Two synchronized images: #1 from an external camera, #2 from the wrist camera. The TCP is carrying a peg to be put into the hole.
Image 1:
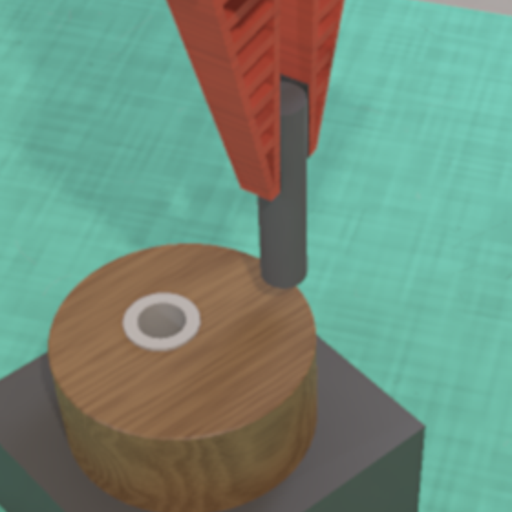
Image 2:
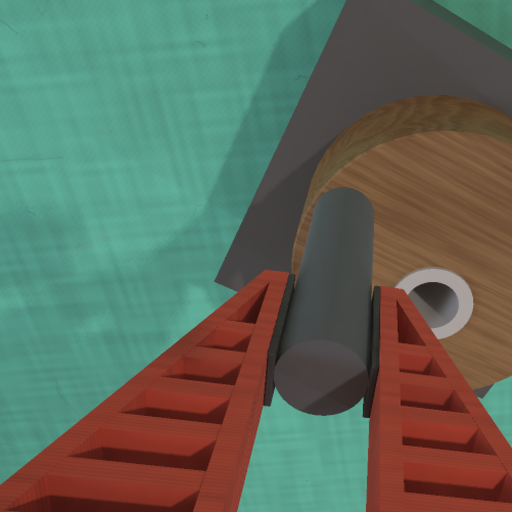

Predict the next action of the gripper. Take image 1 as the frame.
Shift the peg 38.6 mm left and 6.5 mm towards the camera. Then push it straight in.
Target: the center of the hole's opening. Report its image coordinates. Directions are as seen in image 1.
(161,320)
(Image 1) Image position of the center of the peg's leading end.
(284,271)
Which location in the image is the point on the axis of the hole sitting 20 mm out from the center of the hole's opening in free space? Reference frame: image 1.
(155,273)
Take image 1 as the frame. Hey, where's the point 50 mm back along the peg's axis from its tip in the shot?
(280,140)
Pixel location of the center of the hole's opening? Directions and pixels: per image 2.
(431,305)
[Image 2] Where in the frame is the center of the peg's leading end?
(344,215)
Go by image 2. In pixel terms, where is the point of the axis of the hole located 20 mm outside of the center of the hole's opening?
(436,346)
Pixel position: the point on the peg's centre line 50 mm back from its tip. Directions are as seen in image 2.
(328,328)
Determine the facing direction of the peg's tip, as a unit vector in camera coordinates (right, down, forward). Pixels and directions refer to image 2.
[-0.03, -0.50, 0.87]
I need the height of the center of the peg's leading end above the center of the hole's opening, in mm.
10.6 mm
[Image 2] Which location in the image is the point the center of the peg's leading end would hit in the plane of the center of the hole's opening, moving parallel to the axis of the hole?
(346,198)
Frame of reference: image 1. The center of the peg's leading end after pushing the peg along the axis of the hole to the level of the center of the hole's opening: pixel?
(284,296)
